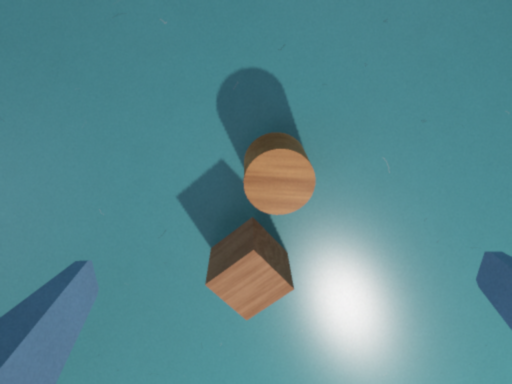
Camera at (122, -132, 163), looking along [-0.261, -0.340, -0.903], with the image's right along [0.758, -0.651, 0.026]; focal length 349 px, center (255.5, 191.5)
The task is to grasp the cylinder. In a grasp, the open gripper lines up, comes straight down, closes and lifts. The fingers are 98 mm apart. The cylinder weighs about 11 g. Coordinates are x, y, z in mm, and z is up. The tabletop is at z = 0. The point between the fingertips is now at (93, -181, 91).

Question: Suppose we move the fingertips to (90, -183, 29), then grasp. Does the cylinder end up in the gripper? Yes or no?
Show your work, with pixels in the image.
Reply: Open fingertips: (152, 184) and (385, 180)
Their height above the table: 29 mm
Way in: clear.
Between the pads: nothing. They close 3 mm short of it.
Answer: No
